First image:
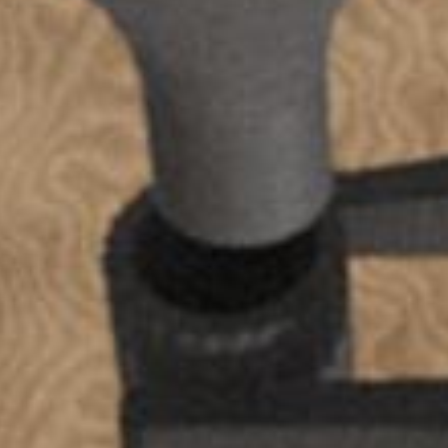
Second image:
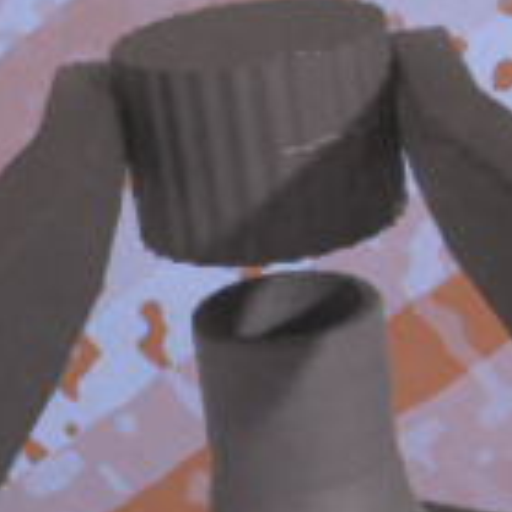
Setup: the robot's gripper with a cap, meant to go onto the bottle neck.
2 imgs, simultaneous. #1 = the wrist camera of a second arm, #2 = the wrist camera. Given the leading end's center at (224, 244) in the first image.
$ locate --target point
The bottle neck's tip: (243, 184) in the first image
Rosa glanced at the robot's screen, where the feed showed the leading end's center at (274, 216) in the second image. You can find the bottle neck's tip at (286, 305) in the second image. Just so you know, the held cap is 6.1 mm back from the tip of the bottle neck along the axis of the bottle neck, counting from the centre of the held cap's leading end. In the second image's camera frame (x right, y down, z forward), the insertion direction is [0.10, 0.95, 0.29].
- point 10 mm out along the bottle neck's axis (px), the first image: (252, 281)
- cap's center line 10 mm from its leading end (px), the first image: (233, 334)
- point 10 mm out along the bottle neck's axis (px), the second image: (270, 173)
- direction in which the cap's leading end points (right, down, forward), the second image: [0.13, 0.95, 0.29]
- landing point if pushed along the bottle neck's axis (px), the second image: (283, 294)
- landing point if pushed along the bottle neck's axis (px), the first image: (218, 184)
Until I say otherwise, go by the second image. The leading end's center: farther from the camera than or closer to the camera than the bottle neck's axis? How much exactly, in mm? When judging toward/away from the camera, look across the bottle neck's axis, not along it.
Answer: 1.9 mm farther
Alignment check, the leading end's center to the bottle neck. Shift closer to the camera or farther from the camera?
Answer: closer
